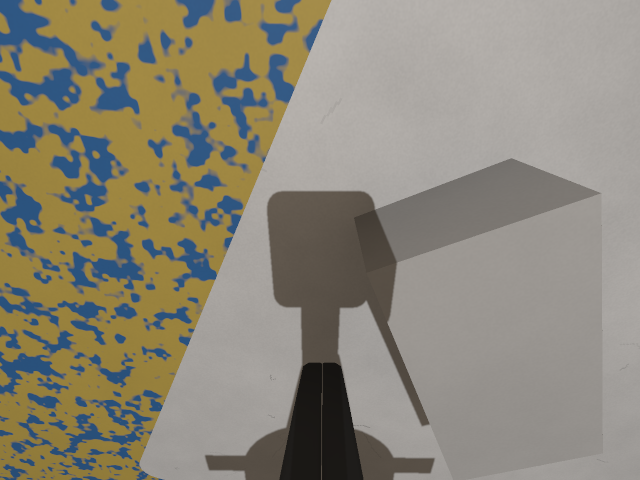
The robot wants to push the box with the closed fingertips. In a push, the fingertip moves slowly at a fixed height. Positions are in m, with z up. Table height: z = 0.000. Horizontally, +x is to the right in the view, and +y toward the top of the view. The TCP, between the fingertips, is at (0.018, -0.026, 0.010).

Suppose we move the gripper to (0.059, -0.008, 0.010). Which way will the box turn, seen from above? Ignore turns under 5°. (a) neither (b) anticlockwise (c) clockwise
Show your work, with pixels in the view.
The push goes from (322, 367) to (439, 331).
In the view, it goes mostly right.
The center of mass is at (479, 336). Projected to the push's height, it's at (471, 324).
The push's line passes through the center of mass.
Pushing right, through the center of mass, slides it with almost no turn.
Answer: a

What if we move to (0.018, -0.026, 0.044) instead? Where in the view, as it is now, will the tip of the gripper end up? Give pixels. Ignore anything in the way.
(321, 469)

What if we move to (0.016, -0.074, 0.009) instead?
(315, 438)
